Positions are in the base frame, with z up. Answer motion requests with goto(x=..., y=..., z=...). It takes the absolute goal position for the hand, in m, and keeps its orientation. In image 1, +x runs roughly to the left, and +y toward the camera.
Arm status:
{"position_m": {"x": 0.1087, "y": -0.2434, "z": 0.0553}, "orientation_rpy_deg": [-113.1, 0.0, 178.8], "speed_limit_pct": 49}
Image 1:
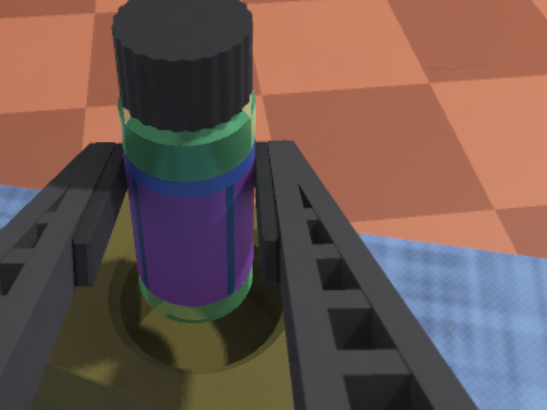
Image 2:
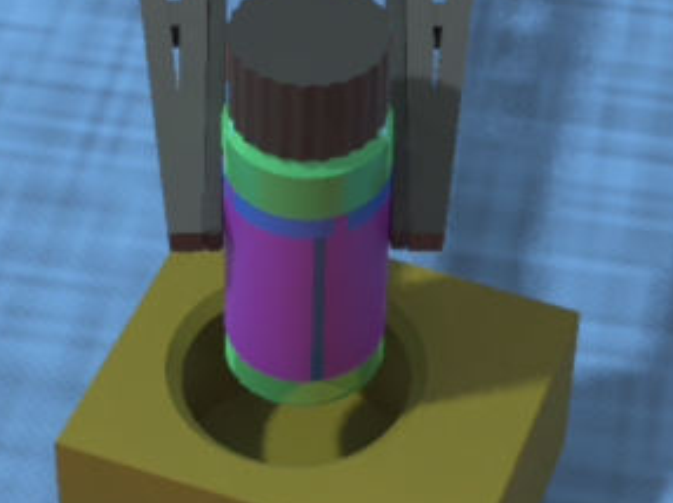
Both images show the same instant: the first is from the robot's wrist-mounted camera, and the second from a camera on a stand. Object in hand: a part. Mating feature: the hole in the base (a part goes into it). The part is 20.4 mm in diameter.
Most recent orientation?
[-113.1, 0.0, 178.8]

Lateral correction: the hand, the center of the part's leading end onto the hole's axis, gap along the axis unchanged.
goto(x=0.1077, y=-0.2433, z=0.0553)
